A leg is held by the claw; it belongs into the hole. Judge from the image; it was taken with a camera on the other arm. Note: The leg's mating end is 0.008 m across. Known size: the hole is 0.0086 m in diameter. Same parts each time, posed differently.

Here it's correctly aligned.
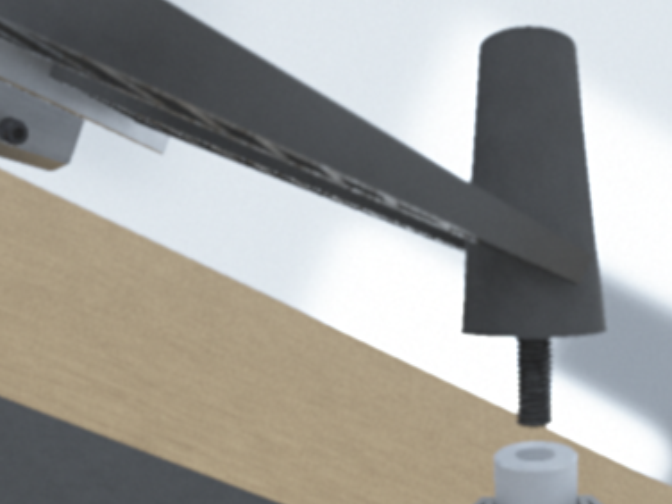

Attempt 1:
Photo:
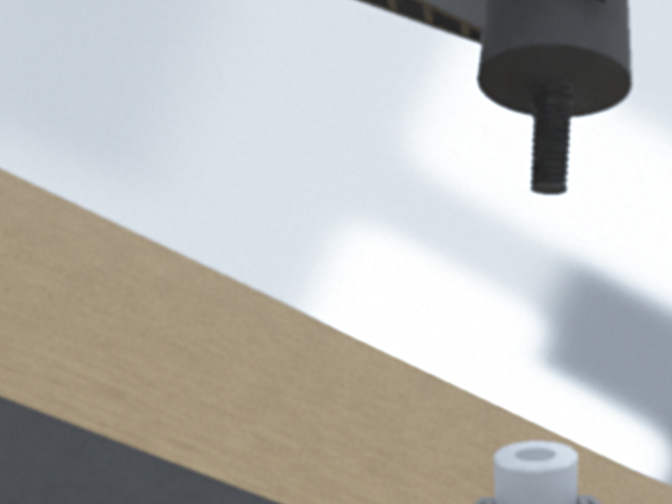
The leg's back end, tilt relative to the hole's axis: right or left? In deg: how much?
right, 4°
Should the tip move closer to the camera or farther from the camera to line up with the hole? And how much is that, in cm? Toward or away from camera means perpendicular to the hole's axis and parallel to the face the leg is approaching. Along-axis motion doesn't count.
closer, 0.03 cm
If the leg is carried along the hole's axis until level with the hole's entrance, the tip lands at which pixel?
[552, 453]

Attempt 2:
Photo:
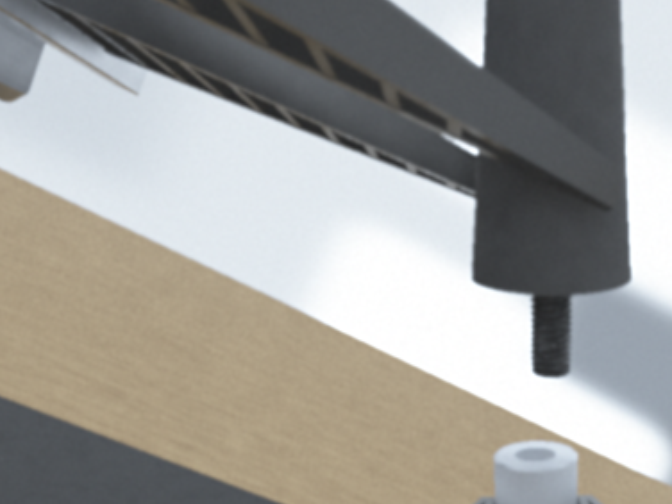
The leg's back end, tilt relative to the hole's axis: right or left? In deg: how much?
right, 1°
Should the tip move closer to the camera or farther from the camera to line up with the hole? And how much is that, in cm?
farther, 0.28 cm
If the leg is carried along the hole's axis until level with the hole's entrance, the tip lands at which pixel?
[551, 458]

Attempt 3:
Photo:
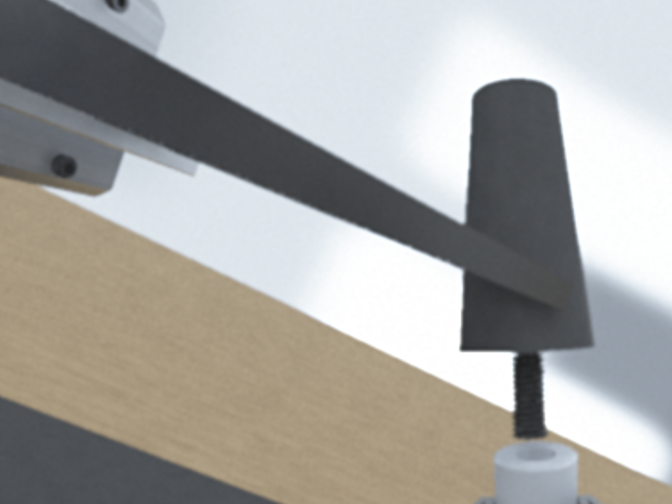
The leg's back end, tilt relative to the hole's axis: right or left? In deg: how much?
left, 1°
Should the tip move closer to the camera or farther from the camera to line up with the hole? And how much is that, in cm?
closer, 0.45 cm
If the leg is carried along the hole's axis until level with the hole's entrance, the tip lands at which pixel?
[530, 447]

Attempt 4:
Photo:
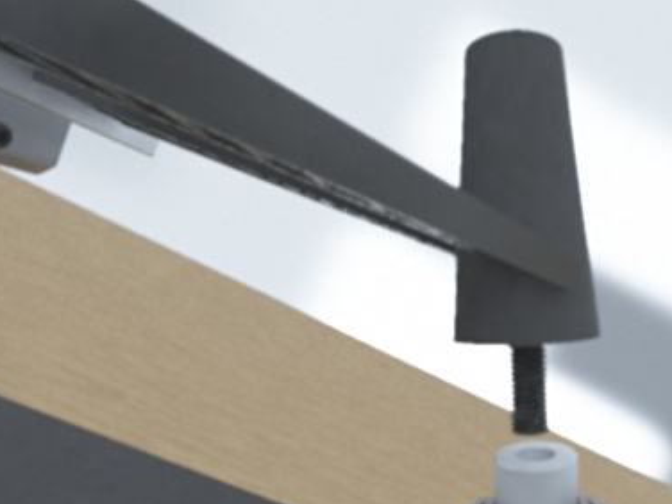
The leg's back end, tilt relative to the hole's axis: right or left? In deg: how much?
left, 1°
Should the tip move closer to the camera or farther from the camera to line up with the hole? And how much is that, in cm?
farther, 0.19 cm
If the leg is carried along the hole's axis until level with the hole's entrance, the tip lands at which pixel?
[531, 457]

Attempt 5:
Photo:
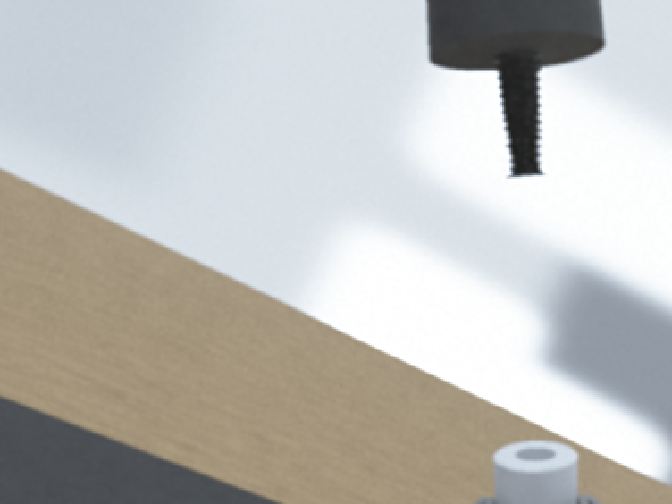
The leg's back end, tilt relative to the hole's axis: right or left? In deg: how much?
left, 3°
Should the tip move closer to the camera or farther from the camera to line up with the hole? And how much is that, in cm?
farther, 0.49 cm
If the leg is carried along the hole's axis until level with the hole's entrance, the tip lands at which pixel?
[532, 462]

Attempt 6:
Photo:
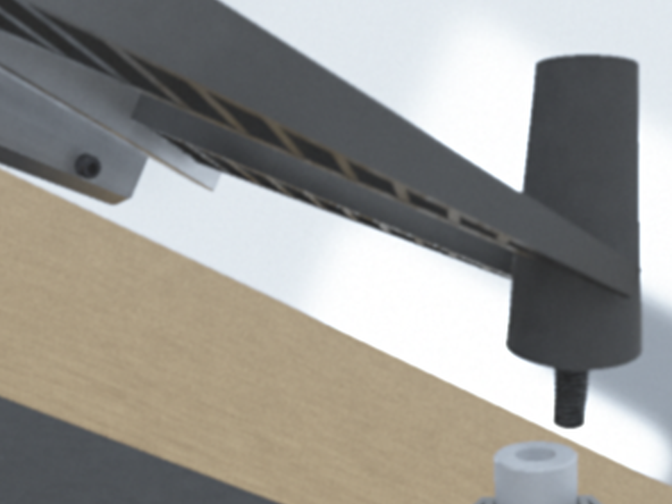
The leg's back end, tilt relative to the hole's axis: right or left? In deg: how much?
right, 2°
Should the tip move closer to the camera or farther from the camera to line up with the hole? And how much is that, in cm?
closer, 1.01 cm
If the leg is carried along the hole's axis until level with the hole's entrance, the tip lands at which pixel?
[568, 438]

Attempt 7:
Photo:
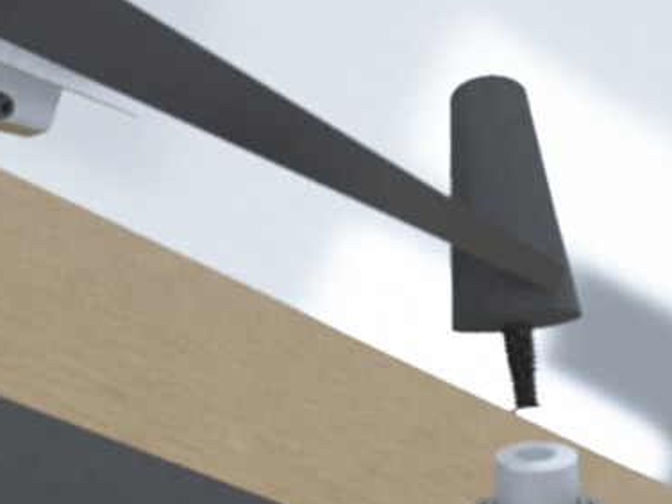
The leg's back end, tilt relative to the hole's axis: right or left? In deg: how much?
left, 6°
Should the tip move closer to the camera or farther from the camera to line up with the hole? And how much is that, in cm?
closer, 0.53 cm
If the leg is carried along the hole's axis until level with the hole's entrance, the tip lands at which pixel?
[527, 446]
